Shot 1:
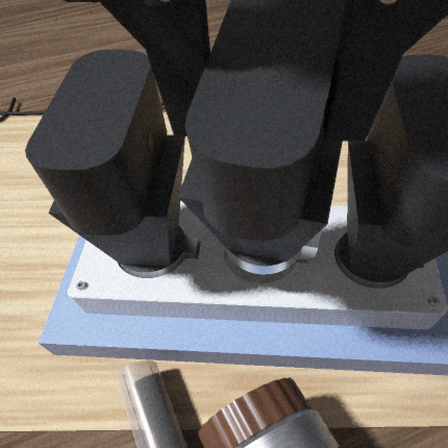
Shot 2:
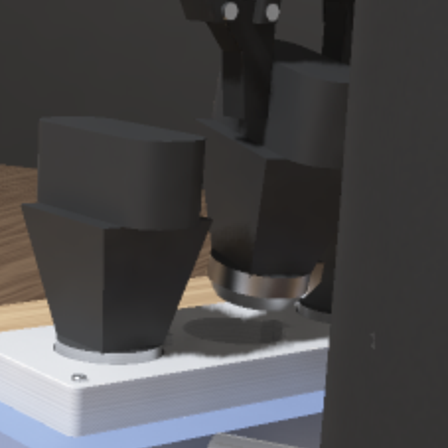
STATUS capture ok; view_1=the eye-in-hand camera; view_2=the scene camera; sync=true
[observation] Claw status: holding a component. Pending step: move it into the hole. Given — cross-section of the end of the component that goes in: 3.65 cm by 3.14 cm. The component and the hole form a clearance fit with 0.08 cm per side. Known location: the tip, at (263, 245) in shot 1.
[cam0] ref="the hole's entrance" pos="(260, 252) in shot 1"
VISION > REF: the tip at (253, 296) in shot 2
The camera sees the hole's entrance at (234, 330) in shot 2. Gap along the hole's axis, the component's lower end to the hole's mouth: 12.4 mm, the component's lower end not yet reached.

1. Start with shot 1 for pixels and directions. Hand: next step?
Swing the component's back end 9° farther from the camera, pivoting on its tip. Twist it 10° counterclockwise, as seen from its back end. Move the component 0.1 cm left and 0.6 cm farther from the camera. Then push it straight in.
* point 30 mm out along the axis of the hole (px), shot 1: (262, 200)
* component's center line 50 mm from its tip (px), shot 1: (268, 145)
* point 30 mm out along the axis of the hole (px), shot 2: (242, 236)
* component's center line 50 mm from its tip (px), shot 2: (285, 137)
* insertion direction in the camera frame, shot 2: [-0.04, 0.95, 0.31]
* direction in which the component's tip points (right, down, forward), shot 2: [-0.13, 0.90, 0.42]
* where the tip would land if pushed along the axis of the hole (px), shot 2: (250, 334)
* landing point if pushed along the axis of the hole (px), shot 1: (262, 264)
